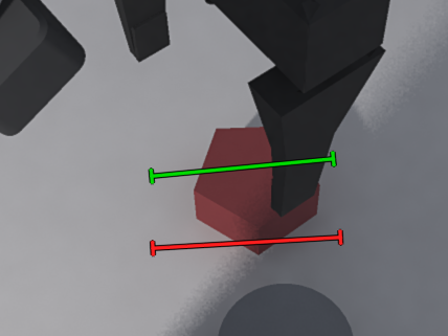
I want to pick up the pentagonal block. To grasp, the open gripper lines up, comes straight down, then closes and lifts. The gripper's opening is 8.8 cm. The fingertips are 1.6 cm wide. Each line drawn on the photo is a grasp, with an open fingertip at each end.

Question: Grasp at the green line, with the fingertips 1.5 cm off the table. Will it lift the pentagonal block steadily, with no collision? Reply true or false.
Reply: true
